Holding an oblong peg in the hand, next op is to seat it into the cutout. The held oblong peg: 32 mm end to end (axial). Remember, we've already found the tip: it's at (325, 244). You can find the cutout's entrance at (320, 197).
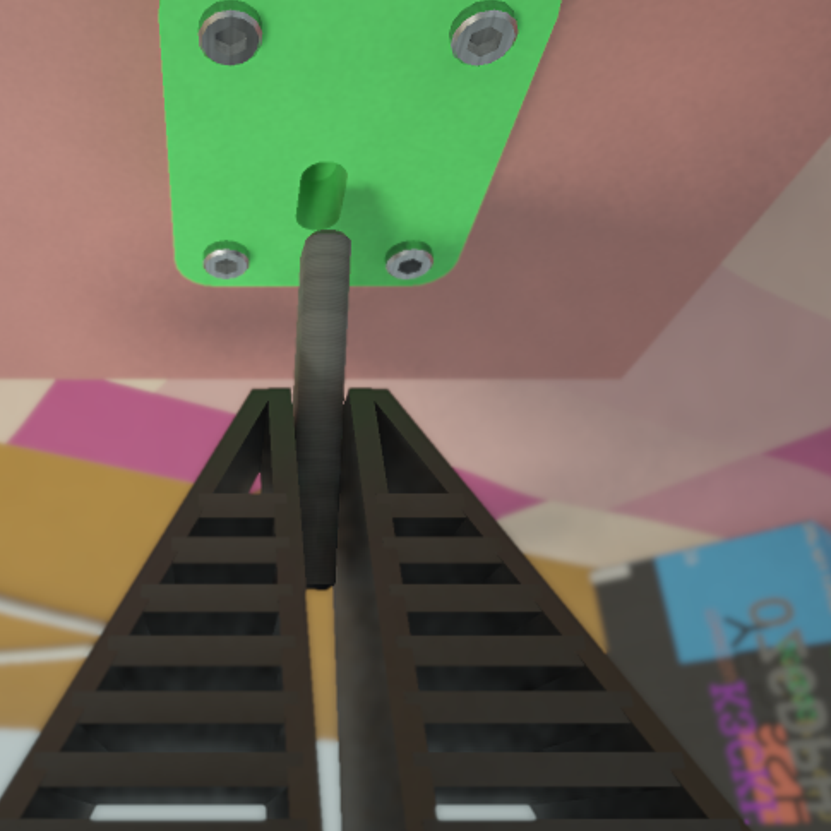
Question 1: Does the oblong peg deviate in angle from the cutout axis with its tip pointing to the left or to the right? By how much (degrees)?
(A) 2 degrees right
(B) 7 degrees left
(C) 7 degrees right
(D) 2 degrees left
C

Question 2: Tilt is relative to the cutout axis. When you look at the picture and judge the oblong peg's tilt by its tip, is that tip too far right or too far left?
The tip is too far right.

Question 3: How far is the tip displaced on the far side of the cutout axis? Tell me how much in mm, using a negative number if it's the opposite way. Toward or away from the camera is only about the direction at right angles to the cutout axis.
0

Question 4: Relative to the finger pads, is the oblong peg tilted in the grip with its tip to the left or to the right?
right

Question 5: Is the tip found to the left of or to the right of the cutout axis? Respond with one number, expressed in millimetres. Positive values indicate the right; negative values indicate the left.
0

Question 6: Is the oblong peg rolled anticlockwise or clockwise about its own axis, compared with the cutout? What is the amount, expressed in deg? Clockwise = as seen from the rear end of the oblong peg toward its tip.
0 degrees

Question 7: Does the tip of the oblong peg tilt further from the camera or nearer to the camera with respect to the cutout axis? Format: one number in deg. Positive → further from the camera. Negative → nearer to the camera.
-20

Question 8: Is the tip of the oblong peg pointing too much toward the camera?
Yes

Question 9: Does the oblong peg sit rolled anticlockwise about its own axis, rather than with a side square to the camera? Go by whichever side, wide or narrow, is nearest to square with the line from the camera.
no
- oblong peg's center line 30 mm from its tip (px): (309, 564)
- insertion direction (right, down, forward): [0.00, -0.89, 0.45]
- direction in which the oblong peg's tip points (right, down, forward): [0.06, -0.99, 0.10]
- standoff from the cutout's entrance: 6 mm
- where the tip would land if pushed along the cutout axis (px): (321, 197)
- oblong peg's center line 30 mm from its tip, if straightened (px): (347, 547)
